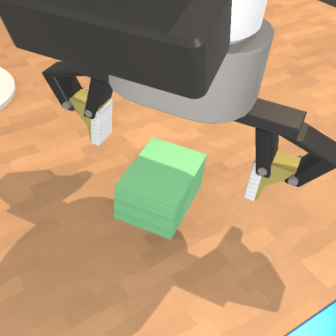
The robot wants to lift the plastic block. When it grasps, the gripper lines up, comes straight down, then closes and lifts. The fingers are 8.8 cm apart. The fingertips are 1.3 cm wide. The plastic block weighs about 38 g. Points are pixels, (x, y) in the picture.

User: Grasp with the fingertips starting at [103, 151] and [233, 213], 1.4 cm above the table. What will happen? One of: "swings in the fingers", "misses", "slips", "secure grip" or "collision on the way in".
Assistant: secure grip
